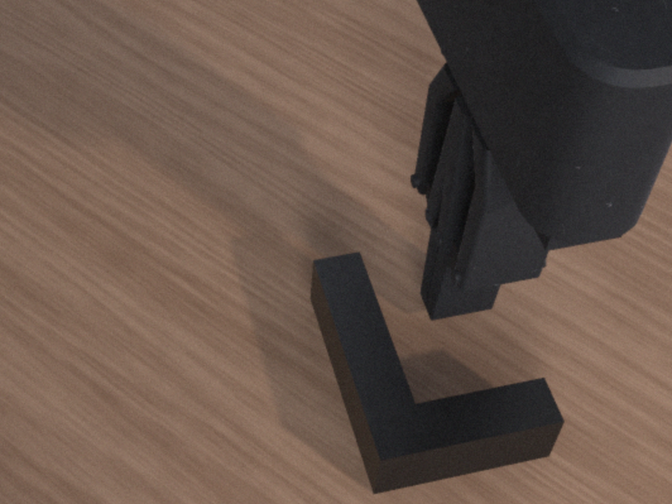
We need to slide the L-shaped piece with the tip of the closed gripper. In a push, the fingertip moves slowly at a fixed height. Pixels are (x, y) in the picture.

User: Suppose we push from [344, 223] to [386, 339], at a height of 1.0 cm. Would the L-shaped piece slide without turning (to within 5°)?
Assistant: Yes.
